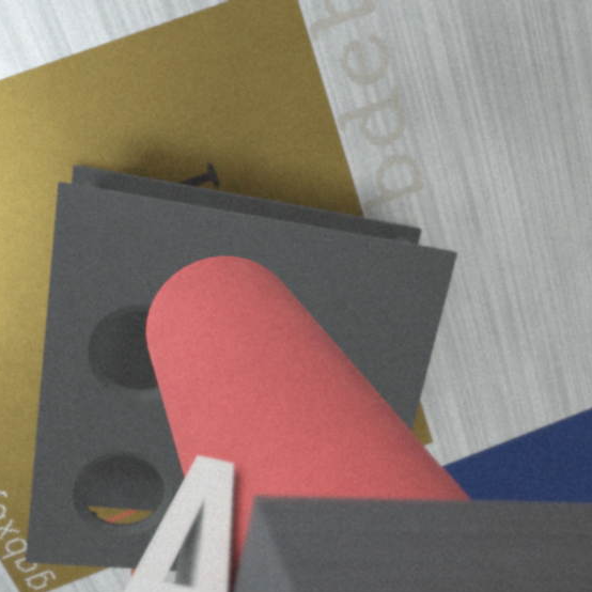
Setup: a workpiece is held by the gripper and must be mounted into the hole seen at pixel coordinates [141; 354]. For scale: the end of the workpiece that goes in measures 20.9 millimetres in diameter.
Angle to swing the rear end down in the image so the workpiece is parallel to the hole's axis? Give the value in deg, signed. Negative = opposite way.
-2
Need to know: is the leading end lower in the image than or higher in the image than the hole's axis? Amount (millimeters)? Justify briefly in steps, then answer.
Leading end at (221, 325), hole at (141, 354)
Gap along the axis ≈ 85.7 mm
Pushed straight in, it lands at (199, 216)
Its miss has a component of 134.2 px up in the image
Scale that way ≈ 4.02 px/mm
Offset = 134.2 / 4.02 = 33.4 mm
Answer: higher, 33.4 mm
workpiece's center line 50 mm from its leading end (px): (323, 513)
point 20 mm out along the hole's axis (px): (138, 383)
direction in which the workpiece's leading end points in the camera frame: [-0.31, -0.39, 0.87]
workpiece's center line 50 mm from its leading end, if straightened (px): (257, 504)
